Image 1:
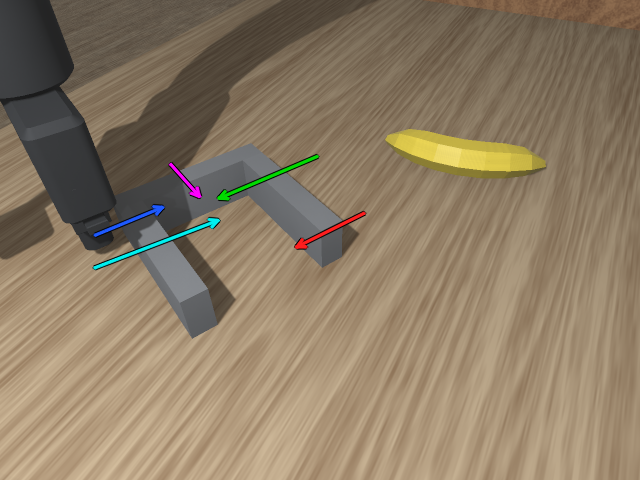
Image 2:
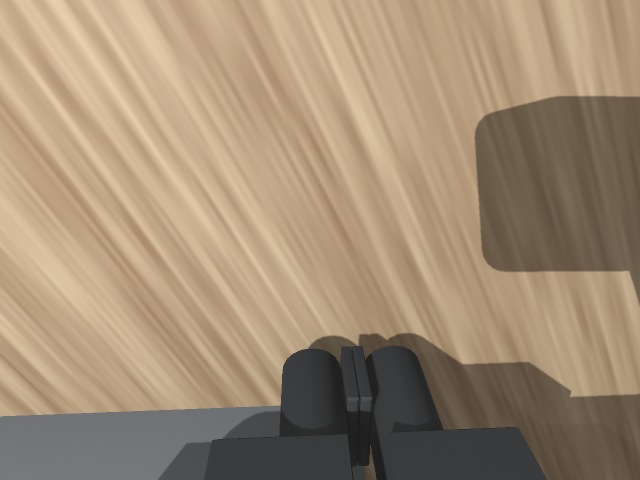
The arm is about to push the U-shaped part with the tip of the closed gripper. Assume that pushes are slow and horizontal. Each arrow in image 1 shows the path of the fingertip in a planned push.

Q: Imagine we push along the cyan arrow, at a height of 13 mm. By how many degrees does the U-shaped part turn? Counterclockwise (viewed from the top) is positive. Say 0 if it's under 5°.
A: 0
